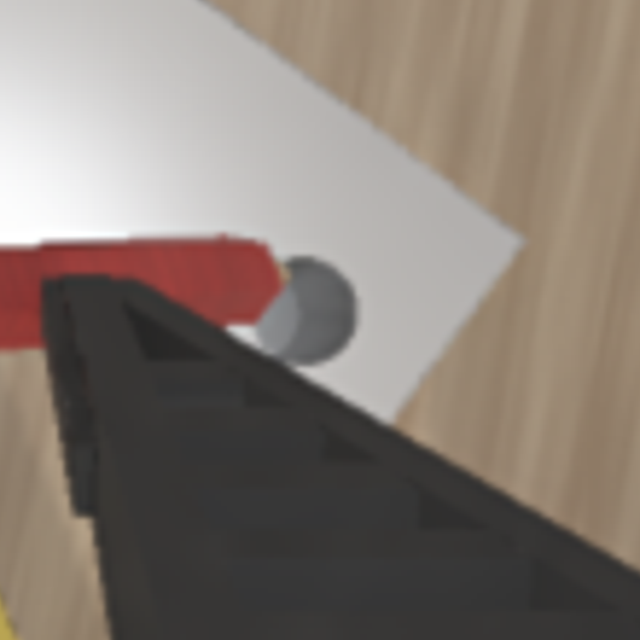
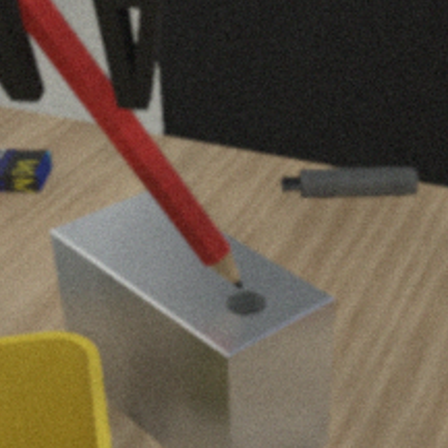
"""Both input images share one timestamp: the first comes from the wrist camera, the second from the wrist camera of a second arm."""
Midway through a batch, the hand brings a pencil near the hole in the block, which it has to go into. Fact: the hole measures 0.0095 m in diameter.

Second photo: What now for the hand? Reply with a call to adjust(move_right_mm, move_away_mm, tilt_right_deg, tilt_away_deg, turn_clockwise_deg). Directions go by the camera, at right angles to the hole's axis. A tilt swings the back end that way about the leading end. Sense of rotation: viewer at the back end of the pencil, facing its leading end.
adjust(0.9, -3.3, 31, -4, 0)
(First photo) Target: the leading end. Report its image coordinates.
[288, 275]
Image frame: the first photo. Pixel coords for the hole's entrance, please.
[304, 311]
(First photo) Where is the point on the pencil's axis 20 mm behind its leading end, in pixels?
[188, 282]
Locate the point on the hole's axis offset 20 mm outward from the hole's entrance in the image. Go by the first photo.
[344, 309]
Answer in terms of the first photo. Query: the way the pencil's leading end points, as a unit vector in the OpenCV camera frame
[0.52, 0.05, 0.85]
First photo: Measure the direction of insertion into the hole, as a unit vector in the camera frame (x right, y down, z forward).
[0.00, 0.11, 0.99]
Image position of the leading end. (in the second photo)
[241, 288]
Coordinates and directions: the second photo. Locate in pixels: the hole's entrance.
[245, 303]
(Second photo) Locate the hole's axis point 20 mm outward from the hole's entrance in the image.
[244, 226]
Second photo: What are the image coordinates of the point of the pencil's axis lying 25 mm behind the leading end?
[178, 203]
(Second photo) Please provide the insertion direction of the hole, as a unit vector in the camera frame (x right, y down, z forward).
[0.01, 0.78, 0.63]
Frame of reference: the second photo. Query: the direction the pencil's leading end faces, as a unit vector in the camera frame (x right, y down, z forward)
[0.53, 0.69, 0.49]
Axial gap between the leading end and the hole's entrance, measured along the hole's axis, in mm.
1.9 mm
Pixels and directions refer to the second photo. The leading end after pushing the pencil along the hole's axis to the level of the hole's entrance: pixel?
[241, 295]
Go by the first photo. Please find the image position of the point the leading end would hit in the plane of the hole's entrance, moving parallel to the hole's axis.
[285, 276]
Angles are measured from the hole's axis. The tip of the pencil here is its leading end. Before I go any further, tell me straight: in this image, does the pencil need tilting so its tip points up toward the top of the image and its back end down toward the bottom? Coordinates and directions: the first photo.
No
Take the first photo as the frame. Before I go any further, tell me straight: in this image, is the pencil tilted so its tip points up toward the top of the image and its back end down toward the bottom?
Yes
